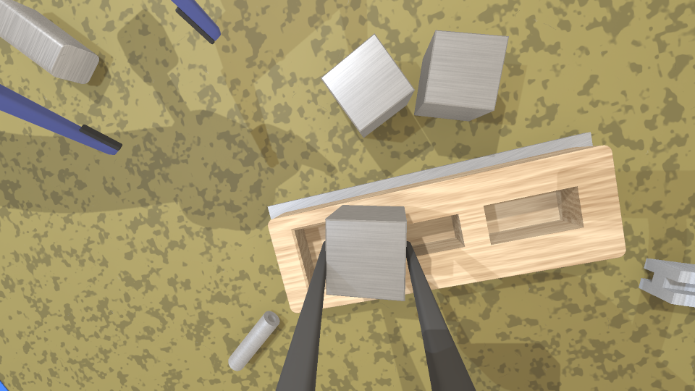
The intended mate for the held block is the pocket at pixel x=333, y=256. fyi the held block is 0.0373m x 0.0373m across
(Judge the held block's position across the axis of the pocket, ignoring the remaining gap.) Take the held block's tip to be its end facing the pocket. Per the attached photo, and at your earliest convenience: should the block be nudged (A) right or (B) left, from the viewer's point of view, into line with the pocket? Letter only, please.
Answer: B
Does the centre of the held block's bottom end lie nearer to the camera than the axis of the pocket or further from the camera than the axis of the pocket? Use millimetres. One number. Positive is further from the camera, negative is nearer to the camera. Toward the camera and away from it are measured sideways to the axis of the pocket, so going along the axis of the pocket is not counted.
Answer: -22.8
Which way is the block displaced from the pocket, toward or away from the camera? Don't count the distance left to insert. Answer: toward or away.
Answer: toward
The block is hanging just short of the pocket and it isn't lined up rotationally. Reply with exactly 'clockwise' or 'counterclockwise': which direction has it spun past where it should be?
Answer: clockwise
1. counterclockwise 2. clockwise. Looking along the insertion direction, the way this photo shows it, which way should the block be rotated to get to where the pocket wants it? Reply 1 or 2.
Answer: 1
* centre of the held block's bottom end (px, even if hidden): x=372, y=235
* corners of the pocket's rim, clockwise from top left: x=293, y=230, x=358, y=216, x=373, y=281, x=310, y=292
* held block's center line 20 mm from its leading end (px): x=369, y=245
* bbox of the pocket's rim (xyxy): [293, 216, 373, 292]
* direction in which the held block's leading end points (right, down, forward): [0.17, -0.12, 0.98]
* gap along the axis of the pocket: 6.9 mm
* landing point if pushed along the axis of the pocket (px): x=372, y=232
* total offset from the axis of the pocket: 30.3 mm
